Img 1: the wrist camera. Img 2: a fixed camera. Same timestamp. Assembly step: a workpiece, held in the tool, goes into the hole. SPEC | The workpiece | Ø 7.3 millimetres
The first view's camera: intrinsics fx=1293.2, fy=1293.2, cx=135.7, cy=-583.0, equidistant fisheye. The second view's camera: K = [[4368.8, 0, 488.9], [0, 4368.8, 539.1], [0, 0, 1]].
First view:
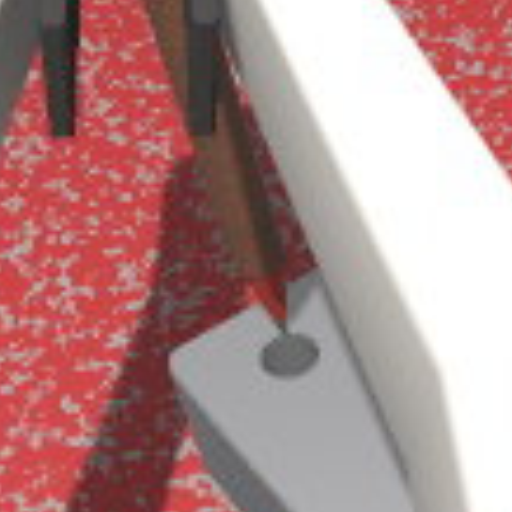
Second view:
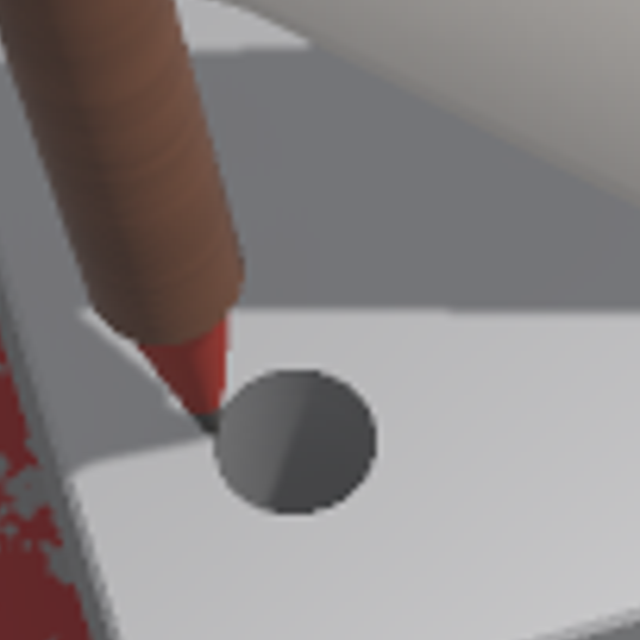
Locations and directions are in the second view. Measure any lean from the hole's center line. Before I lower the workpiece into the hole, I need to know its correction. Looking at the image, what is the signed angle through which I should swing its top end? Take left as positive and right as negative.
-3.6°
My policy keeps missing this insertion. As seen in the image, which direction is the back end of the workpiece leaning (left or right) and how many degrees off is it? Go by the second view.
Left, 3.6 degrees
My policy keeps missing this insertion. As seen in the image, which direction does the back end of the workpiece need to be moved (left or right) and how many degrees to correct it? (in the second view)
Right, 3.6 degrees
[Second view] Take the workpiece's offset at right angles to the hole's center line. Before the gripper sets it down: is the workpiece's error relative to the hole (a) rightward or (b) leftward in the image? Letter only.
b
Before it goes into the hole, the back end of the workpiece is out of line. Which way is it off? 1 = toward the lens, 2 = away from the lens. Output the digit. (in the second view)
1
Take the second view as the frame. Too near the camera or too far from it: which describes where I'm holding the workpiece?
Too far from it.
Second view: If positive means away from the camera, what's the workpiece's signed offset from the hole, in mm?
+1.1 mm
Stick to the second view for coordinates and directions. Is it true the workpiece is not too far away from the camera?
No
